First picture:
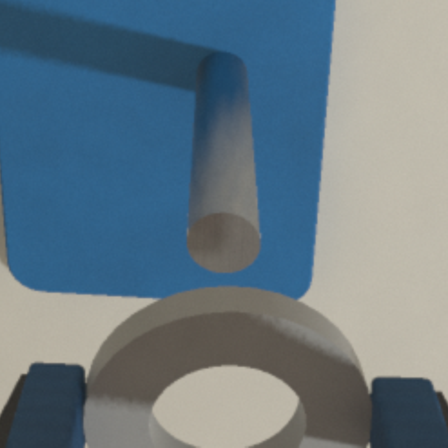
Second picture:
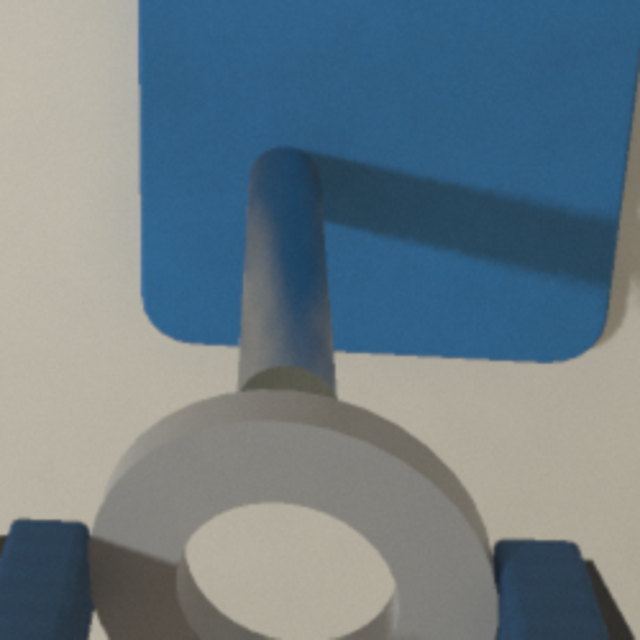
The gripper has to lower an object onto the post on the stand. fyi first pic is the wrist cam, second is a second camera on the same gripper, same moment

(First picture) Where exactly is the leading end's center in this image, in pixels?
(224, 395)
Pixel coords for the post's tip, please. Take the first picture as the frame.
(223, 243)
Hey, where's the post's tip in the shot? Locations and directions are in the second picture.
(287, 409)
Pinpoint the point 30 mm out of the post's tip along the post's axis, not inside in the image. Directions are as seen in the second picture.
(289, 621)
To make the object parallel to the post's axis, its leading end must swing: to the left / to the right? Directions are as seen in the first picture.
right
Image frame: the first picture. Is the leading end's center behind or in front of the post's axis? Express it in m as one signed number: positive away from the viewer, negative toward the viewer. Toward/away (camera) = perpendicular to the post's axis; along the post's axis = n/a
0.0036
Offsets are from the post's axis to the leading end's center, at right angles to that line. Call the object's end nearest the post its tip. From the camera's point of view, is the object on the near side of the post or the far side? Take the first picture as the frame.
The far side.
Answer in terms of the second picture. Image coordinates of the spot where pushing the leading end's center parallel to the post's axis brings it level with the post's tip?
(287, 382)
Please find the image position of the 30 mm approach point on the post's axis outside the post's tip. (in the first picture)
(224, 397)
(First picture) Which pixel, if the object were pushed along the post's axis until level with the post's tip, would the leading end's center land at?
(223, 262)
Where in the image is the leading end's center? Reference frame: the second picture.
(289, 556)
